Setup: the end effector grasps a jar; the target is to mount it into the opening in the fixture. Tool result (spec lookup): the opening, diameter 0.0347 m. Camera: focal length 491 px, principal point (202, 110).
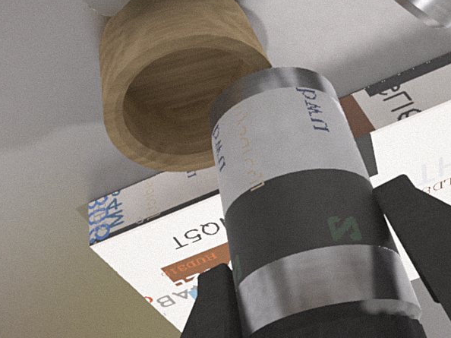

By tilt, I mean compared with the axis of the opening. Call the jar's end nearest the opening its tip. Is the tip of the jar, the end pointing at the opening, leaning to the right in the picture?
Yes
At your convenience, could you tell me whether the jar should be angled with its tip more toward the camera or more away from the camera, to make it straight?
Away
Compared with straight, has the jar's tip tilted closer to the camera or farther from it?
Closer to the camera.
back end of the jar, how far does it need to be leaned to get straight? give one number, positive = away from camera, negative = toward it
-7°
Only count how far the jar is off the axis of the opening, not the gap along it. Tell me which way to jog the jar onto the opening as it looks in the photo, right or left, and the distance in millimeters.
Left, 18 millimeters
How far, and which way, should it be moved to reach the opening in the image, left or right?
18 mm left
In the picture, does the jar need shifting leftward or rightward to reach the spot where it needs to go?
It needs shifting leftward.
